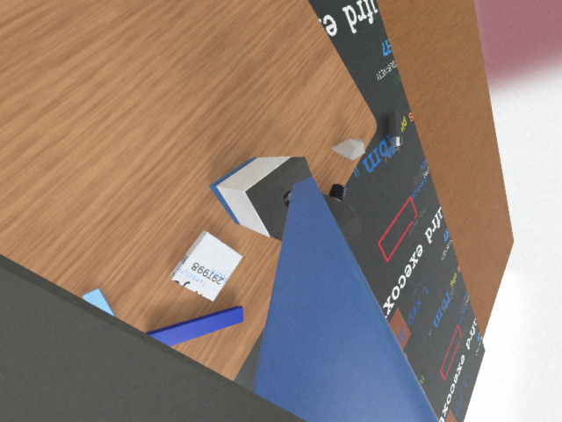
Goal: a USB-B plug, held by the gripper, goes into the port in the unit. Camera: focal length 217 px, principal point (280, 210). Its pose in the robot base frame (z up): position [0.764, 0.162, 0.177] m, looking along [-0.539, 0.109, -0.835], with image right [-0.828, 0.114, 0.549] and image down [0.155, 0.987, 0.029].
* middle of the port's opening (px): (289, 198)
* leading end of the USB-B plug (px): (294, 196)
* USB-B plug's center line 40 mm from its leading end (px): (339, 224)
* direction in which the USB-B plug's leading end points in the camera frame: [-0.40, -0.34, 0.85]
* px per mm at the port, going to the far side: 1.2
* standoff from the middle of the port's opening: 10 mm
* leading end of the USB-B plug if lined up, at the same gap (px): (300, 200)
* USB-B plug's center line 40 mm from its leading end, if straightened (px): (358, 207)
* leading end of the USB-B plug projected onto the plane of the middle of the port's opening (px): (283, 194)
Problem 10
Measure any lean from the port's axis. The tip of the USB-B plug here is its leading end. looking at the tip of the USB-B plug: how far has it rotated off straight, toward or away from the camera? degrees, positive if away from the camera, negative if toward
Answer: +12.4°
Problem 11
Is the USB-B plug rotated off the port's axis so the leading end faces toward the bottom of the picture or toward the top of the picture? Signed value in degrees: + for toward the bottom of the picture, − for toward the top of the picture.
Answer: -11.6
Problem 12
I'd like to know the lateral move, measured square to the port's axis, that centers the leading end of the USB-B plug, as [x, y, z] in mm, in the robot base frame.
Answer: [-4.7, 2.6, -0.8]
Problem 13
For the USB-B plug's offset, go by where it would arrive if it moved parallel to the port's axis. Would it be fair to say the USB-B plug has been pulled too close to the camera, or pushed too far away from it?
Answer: pulled
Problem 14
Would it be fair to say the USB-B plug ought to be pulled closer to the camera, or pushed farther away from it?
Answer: pushed
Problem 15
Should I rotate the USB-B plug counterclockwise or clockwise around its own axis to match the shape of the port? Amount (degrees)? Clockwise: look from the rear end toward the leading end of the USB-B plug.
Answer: clockwise, 5.6°
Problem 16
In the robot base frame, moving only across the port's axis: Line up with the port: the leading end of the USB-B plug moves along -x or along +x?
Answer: -x
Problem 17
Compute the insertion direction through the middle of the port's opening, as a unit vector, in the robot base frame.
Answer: [0.08, -0.15, -0.99]
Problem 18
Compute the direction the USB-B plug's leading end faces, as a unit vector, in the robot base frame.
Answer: [-0.18, -0.28, -0.94]
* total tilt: 16.9°
